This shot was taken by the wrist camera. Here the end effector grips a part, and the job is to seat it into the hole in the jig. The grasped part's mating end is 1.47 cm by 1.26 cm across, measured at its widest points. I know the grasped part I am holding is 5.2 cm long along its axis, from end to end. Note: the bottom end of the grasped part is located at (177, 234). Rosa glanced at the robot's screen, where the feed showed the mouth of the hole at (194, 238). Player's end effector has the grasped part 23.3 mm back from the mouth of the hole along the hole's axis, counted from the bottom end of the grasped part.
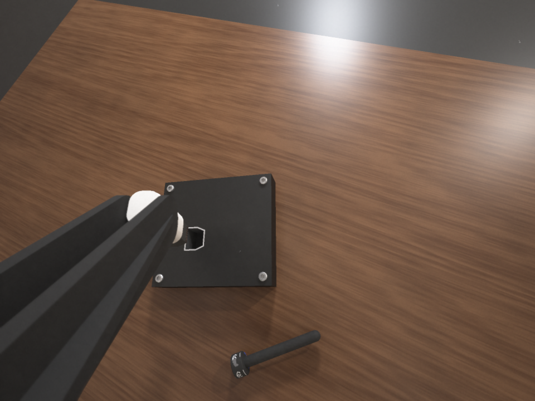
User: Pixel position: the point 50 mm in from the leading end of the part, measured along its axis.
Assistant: (145, 208)
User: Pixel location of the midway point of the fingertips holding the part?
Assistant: (153, 211)
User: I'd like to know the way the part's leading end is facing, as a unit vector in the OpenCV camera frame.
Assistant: [0.00, 0.35, 0.94]
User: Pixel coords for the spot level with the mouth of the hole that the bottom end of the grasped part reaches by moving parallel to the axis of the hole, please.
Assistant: (194, 242)
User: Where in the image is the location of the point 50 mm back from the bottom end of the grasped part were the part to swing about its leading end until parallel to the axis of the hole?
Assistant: (122, 211)
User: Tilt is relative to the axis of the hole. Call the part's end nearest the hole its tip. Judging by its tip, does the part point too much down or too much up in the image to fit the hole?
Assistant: down
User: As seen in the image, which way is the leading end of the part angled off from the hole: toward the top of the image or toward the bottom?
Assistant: bottom
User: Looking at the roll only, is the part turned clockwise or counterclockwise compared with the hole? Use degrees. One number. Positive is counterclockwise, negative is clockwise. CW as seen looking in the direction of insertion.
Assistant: 0.1
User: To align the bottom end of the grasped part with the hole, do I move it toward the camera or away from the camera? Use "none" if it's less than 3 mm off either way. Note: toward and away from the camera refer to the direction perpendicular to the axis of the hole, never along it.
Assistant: none
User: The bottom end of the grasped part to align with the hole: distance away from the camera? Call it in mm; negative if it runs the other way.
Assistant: 1.0
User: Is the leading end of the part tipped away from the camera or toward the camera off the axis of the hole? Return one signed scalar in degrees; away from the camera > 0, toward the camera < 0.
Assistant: 10.8
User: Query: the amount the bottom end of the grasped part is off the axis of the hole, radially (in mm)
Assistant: 2.5 mm
